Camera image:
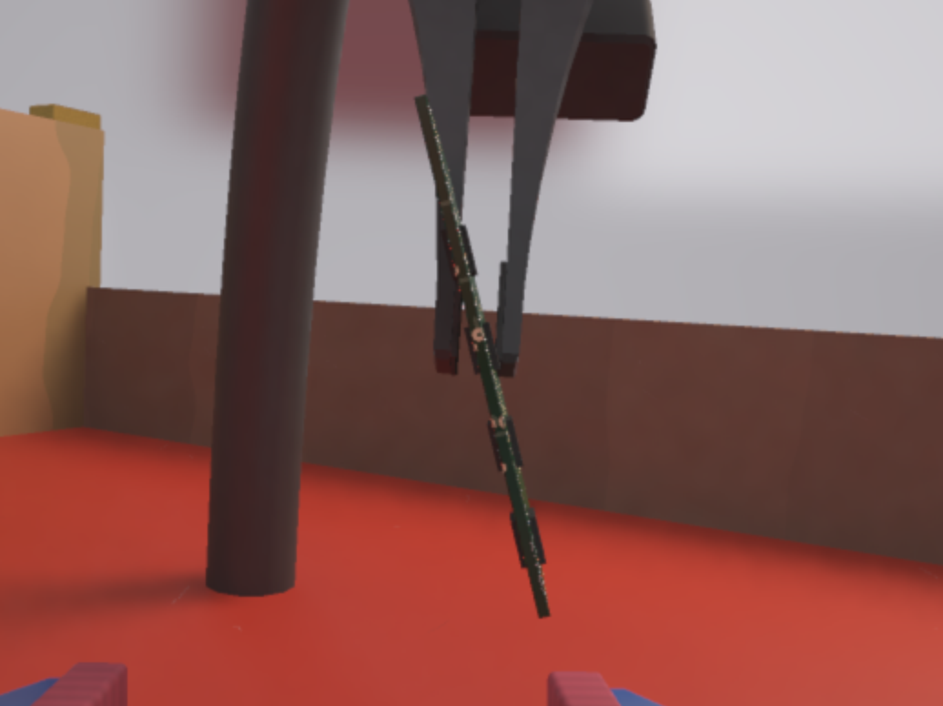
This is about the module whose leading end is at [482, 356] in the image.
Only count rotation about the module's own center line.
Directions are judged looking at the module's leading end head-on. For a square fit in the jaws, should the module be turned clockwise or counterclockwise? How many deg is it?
Clockwise, 17°
